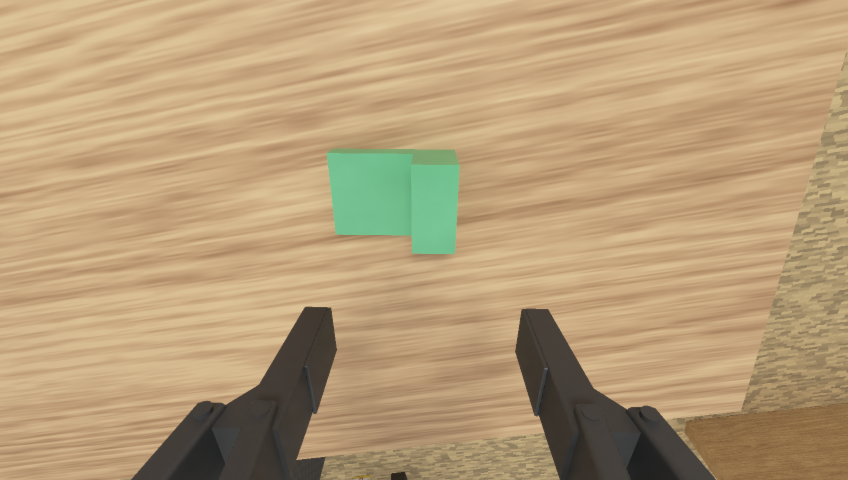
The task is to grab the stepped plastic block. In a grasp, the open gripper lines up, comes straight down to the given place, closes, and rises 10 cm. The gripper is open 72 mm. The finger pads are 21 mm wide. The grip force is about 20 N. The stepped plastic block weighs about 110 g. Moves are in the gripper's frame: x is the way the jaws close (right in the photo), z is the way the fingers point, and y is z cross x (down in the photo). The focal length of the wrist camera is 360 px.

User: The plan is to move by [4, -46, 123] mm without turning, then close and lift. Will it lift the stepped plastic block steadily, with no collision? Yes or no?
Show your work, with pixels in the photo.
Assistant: Open fingertips: [377, 145] and [489, 146]
Their height above the table: 19 mm
Way in: clear.
The fingers overlap it by 24 mm from their tips.
Width at the pads: 28 mm
Once gripped, the pads press on it head-on.
Weight: about 110 g
Center of mass: [408, 197], 34 mm horizontally from the middle of where it's gripped
The pads can hold that.
Answer: Yes
